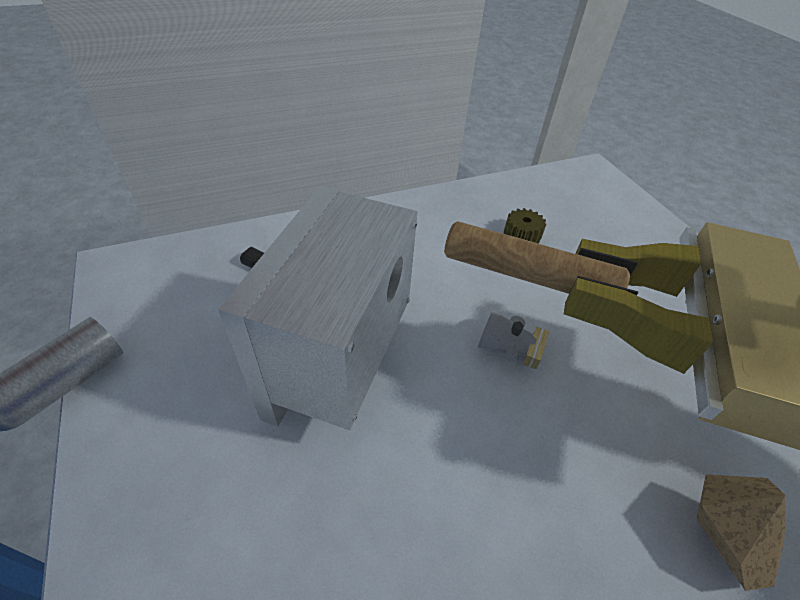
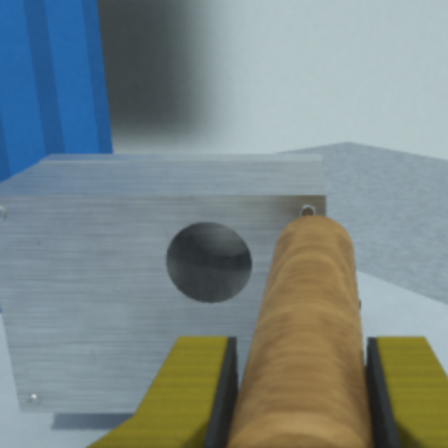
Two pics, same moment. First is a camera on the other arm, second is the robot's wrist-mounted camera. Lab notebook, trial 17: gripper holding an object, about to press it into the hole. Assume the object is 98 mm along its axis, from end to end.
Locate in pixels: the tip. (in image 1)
(449, 238)

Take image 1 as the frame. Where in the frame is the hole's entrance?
(395, 279)

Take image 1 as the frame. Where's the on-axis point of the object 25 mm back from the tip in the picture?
(491, 250)

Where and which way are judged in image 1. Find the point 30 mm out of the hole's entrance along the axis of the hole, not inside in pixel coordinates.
(446, 294)

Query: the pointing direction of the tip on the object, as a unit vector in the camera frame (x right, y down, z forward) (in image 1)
[-0.93, -0.30, 0.21]

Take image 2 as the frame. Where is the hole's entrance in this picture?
(209, 263)

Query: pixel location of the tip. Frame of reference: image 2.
(314, 251)

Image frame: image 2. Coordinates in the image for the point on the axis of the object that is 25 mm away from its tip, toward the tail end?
(311, 285)

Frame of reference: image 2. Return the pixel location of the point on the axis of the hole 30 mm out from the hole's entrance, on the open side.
(194, 302)

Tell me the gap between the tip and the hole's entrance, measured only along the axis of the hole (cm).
2.1

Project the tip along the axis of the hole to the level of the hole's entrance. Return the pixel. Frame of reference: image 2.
(313, 228)

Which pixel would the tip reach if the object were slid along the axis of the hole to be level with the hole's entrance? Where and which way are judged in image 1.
(414, 229)

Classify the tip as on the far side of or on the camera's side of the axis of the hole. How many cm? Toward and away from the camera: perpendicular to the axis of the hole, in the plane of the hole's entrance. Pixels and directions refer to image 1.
1.6 cm to the far side

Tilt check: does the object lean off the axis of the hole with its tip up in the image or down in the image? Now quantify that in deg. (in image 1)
2° up

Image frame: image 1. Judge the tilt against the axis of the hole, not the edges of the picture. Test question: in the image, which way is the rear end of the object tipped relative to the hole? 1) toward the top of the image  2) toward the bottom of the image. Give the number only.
2

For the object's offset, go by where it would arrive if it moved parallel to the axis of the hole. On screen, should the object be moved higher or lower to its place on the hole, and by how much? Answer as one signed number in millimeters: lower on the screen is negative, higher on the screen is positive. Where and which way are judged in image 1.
-31 mm

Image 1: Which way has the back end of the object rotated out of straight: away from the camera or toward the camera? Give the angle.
Toward the camera, 2°

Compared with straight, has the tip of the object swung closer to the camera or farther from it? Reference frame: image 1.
farther

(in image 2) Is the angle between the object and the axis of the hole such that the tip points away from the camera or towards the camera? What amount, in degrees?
1° towards
